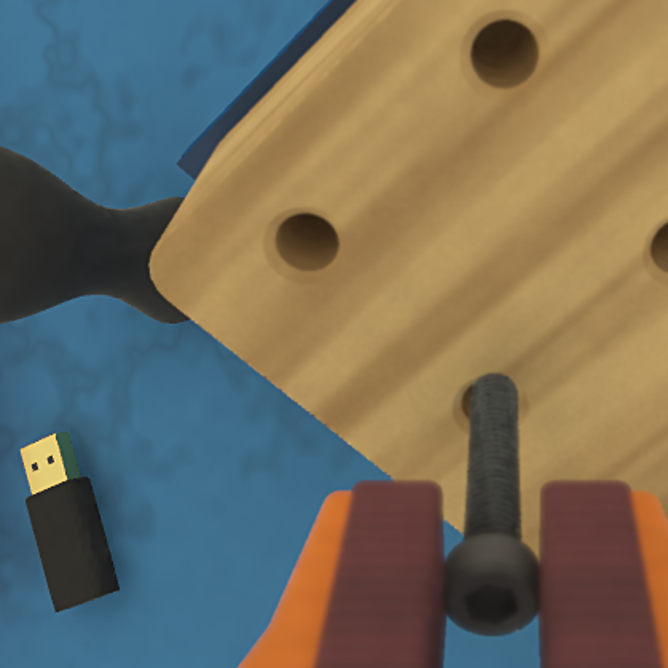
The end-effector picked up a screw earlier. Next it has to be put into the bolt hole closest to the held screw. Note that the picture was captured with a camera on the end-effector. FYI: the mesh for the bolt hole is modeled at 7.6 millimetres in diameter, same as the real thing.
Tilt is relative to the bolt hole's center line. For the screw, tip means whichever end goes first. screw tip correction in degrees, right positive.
-4
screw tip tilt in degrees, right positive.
4
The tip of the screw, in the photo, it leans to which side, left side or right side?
right
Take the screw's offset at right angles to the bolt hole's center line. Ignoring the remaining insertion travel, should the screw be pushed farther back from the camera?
Yes.
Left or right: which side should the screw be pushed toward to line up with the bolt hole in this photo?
left
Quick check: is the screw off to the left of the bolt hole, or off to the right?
It's off to the right.
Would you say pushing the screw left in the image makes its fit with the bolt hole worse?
No
